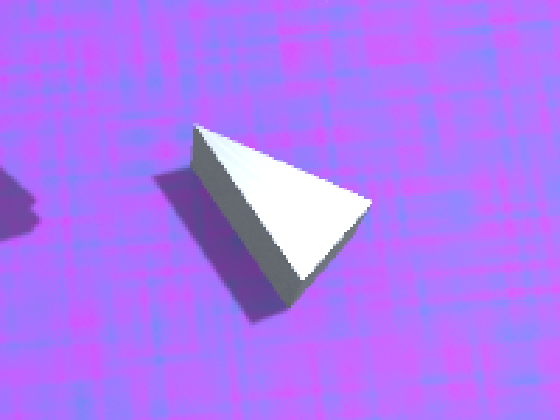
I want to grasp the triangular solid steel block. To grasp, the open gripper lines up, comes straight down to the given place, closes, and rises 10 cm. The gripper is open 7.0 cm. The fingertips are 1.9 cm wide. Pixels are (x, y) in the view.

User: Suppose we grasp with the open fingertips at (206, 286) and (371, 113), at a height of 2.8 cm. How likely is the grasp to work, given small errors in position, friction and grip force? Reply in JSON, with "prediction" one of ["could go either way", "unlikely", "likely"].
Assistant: {"prediction": "likely"}
